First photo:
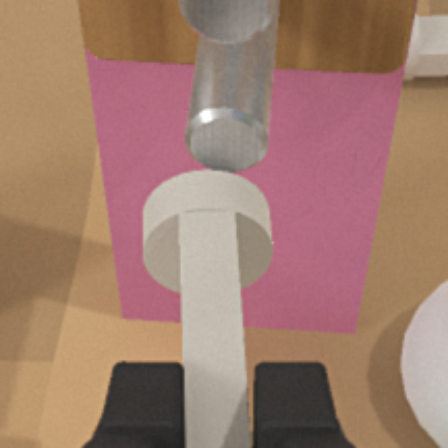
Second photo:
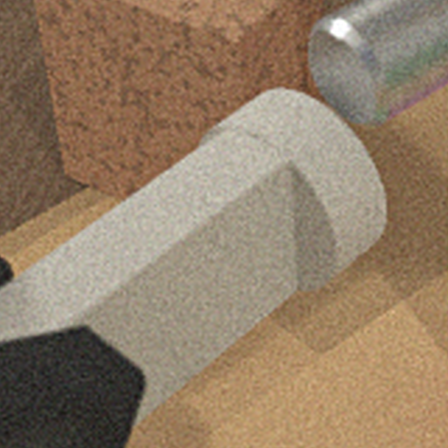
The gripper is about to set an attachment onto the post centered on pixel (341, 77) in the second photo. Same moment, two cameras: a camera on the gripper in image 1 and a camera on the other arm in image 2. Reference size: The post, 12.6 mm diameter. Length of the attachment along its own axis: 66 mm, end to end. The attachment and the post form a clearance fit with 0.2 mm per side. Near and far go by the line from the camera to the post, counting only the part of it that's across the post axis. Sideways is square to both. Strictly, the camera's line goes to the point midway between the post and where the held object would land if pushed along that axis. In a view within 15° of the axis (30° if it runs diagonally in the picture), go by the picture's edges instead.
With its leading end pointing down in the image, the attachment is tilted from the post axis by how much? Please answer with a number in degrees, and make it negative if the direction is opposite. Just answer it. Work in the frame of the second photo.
-5

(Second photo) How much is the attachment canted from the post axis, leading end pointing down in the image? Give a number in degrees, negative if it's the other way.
-5

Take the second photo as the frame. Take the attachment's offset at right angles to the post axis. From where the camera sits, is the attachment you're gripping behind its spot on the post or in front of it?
Behind

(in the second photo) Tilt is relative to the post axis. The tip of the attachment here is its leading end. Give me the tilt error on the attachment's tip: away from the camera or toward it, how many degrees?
Away from the camera, 5°

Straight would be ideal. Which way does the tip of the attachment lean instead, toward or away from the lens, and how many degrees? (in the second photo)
Away from the lens, 5°
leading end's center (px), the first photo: (206, 216)
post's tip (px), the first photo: (225, 146)
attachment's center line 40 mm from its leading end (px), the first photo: (216, 429)
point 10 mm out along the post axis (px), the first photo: (220, 194)
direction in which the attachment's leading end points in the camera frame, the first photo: [-0.04, -0.84, 0.55]
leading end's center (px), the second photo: (316, 169)
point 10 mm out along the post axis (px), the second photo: (265, 120)
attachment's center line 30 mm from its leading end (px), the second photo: (107, 331)
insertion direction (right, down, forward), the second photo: [0.72, -0.39, 0.57]
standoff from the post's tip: 0.1 cm
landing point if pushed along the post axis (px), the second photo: (326, 163)
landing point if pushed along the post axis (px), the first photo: (206, 209)
